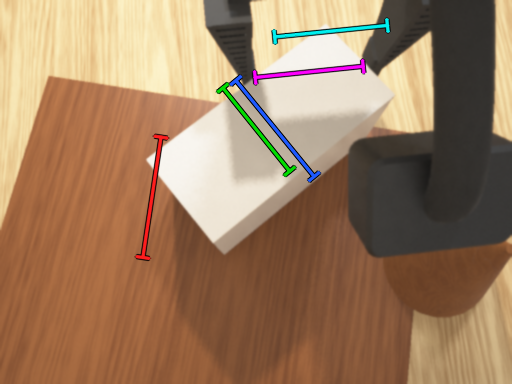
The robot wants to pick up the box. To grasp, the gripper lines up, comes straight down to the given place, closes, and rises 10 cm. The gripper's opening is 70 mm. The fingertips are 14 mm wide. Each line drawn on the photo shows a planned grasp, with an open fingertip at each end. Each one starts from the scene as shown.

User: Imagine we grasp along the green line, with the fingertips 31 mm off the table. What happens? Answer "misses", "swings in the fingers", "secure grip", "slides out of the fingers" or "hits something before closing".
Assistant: hits something before closing

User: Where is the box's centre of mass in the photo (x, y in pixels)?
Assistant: (271, 148)

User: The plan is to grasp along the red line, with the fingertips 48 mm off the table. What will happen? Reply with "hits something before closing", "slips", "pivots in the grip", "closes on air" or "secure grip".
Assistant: slips

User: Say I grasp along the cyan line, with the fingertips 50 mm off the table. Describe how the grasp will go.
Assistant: A finger catches its edge, and pushes it aside.

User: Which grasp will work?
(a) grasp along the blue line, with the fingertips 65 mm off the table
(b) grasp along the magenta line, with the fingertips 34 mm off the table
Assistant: (a)
